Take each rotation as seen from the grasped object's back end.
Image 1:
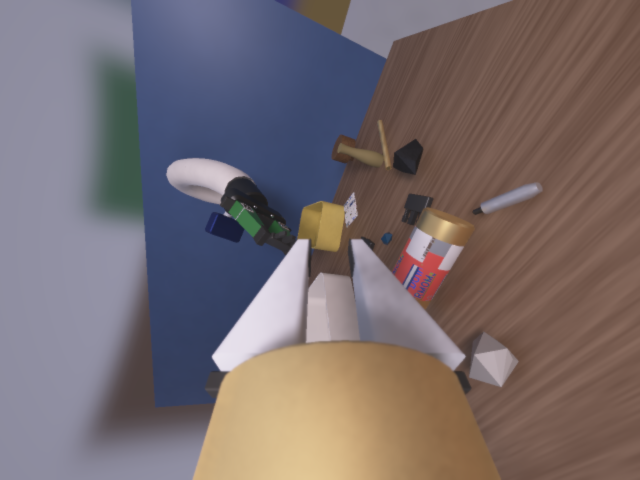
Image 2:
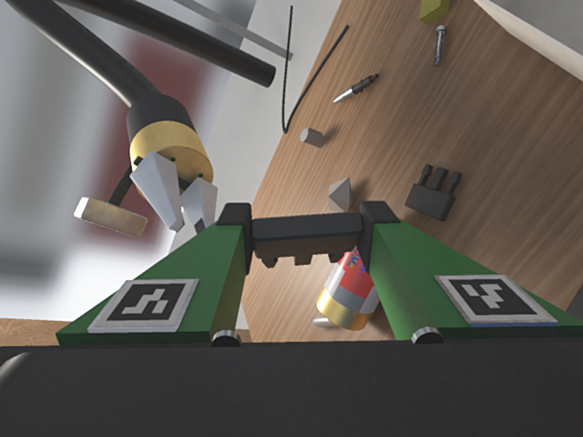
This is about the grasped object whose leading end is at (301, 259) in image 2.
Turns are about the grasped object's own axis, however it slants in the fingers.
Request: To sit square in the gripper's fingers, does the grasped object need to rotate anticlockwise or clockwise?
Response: Clockwise
